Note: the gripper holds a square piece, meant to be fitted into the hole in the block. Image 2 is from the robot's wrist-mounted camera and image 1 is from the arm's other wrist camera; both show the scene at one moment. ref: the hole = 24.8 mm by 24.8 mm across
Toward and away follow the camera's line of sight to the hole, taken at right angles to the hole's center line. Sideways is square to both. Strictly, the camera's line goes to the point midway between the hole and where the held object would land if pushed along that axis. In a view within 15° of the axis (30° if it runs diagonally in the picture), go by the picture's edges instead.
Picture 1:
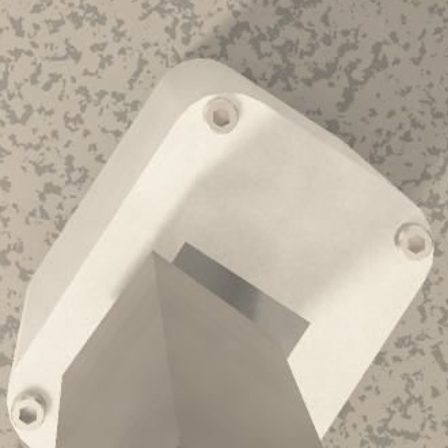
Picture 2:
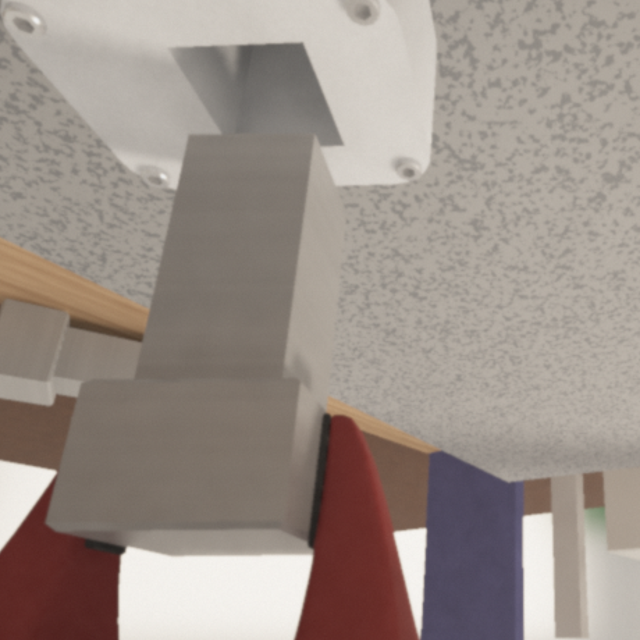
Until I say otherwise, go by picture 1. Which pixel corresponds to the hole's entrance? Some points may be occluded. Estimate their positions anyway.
x=207, y=344
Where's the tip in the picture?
x=170, y=357
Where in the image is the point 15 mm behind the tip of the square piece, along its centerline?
x=180, y=424
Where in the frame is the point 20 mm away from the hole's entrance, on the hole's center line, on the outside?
x=228, y=425
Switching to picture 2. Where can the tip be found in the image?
x=274, y=177
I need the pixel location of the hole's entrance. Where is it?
x=263, y=101
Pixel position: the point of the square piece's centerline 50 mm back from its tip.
x=238, y=407
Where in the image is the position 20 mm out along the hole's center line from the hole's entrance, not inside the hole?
x=248, y=182
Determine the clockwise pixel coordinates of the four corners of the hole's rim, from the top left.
x=166, y=47, x=303, y=42, x=344, y=146, x=231, y=149
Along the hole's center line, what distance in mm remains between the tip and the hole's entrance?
11.4 mm
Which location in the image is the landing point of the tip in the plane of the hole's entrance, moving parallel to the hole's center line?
x=282, y=133
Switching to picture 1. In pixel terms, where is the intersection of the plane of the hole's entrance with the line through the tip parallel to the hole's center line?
x=163, y=318
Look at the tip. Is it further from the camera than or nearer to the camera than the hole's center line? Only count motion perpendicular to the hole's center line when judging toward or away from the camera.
Nearer
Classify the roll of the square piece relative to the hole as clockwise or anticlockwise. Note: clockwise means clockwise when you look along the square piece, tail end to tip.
Clockwise
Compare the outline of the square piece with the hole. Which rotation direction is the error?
Clockwise
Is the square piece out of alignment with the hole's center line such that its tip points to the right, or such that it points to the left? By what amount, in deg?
Right, 1 deg
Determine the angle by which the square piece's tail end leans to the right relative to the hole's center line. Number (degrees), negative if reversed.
-1
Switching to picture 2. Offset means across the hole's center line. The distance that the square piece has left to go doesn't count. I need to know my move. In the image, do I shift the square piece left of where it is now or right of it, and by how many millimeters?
Left of it, 4.4 mm
